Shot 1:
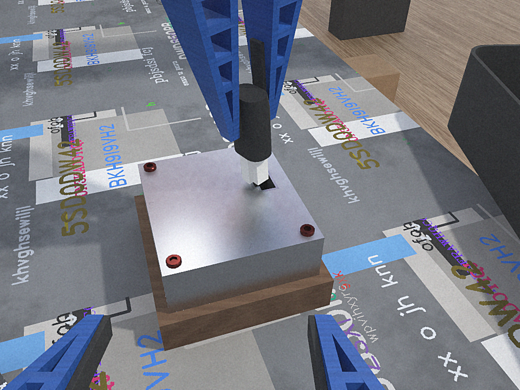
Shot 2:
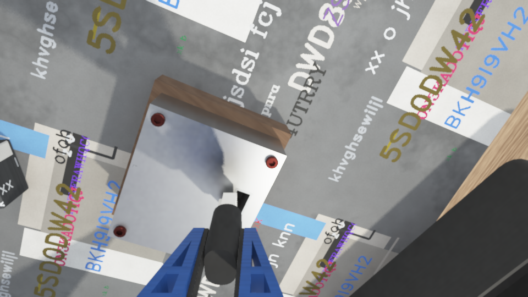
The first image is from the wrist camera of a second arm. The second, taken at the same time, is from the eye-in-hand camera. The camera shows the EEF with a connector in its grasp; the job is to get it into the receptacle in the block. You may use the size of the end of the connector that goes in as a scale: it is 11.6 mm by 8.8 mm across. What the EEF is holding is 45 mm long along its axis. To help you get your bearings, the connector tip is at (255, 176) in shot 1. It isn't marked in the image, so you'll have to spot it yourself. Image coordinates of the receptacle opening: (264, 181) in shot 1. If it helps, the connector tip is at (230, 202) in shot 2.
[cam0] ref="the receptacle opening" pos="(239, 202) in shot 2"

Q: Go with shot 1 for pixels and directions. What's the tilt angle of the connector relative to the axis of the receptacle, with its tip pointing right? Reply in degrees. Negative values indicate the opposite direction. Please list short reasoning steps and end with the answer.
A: Tip at (255, 176)
30 mm back along its center line: (250, 123)
If it were straight, that would be at (255, 121)
The difference has a component of 4.3 px left
At about 2.34 px/mm, that's 4.3 / 2.34 = 1.8 mm
Its rear end leans asin(1.8 / 30) = 3° that way, so its tip points right
So: 3
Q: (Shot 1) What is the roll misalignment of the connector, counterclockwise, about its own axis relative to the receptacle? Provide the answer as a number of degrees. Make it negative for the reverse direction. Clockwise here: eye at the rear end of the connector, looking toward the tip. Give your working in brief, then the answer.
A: Across its tip, its midline runs from (247, 181) to (261, 172)
Matched to the receptacle, that would run from (246, 178) to (263, 174)
So it's rolled about 24° counterclockwise
So: 24
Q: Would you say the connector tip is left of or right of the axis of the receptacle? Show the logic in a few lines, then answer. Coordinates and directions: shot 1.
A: Tip at (255, 176), receptacle at (264, 181)
Gap along the axis ≈ 3.8 mm
Pushed straight in, it lands at (254, 183)
Its miss has a component of 9.7 px left
Scale that way ≈ 2.1 px/mm
Offset = 9.7 / 2.1 = 4.6 mm
So: Left
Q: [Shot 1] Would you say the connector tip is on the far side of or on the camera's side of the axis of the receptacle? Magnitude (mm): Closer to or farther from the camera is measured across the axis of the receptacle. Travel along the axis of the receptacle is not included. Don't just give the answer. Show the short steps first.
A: Shot 1: tip at (255, 176), receptacle at (264, 181)
Shot 2: tip at (230, 202), receptacle at (239, 202)
Let g be the gap along the axis, d the offset away from shot 1's camera, and s the offset to the right in shot 1
s ≈ -4.6 mm
In shot 1 it looks 2.1 mm out along the axis: 0.78 g + 0.62 d + 0.01 s = 2.1
In shot 2 it looks 0.2 mm out along the axis: 0.52 g - 0.62 d + 0.58 s = 0.2
Solving: g = 3.9 mm, d = -1.4 mm
So: Camera's side, 1.4 mm
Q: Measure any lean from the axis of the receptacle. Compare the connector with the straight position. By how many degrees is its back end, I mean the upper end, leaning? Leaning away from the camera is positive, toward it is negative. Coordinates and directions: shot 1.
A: -3°
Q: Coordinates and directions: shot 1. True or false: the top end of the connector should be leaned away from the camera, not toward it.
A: True
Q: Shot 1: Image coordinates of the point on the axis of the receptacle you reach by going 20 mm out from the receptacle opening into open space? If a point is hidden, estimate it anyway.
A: (265, 146)
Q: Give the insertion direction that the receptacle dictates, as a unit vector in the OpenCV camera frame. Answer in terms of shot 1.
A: [-0.01, 0.76, 0.65]
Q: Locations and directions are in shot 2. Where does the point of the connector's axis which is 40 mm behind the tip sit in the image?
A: (221, 258)
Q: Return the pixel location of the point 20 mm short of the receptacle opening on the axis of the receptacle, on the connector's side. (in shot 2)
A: (240, 225)
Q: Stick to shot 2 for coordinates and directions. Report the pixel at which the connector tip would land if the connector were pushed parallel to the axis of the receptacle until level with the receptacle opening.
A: (230, 198)
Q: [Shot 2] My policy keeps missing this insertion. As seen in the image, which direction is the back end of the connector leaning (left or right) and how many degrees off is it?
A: Left, 4 degrees
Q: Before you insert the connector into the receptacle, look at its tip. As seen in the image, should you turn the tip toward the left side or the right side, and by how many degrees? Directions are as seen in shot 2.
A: The left side, 4 degrees
